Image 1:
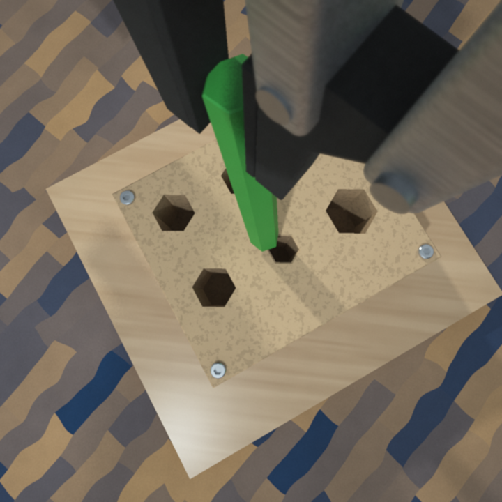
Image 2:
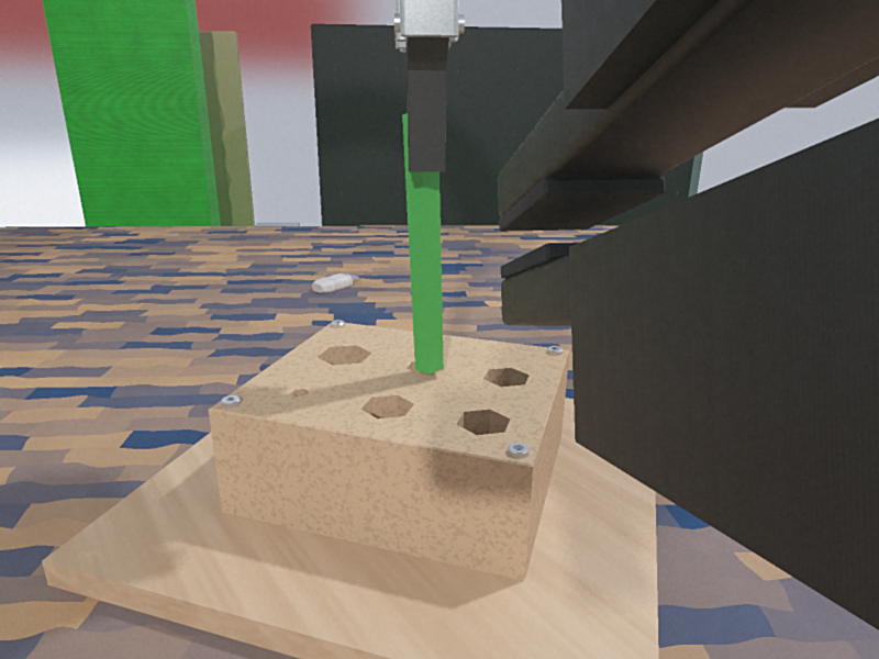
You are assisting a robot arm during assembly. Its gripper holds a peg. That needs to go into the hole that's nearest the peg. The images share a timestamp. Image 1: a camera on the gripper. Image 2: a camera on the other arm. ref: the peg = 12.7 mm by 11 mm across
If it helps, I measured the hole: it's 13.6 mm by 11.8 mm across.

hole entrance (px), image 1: (283, 248)
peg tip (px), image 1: (264, 237)
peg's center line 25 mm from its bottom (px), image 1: (260, 217)
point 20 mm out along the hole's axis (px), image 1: (288, 241)
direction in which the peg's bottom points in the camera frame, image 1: [0.09, 0.25, 0.96]
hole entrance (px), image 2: (422, 365)
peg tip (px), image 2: (429, 365)
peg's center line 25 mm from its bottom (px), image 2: (427, 308)
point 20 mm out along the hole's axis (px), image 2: (422, 319)
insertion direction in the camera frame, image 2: [-0.01, 0.94, 0.35]
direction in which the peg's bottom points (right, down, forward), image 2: [0.02, 0.87, 0.49]
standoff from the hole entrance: 4 mm
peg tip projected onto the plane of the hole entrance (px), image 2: (429, 374)
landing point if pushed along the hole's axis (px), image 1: (264, 239)
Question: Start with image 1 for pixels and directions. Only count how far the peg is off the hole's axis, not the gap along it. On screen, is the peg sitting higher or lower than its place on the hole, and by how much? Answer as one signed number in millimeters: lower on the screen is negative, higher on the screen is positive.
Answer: +4 mm
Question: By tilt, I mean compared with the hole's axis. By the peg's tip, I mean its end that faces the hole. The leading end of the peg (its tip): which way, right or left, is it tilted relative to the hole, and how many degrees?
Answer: Right, 5°
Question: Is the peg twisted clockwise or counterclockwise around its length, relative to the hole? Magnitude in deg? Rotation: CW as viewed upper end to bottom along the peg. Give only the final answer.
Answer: 21 degrees counterclockwise
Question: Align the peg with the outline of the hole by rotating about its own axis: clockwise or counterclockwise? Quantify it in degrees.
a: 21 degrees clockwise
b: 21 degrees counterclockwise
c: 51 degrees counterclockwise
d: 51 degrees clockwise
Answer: a
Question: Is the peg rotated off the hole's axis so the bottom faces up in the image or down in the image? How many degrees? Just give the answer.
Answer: 7 degrees down
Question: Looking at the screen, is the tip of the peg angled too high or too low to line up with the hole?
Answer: Too low
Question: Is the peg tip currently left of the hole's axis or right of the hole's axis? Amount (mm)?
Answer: 8 mm left
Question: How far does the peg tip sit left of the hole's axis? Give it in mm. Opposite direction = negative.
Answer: +8
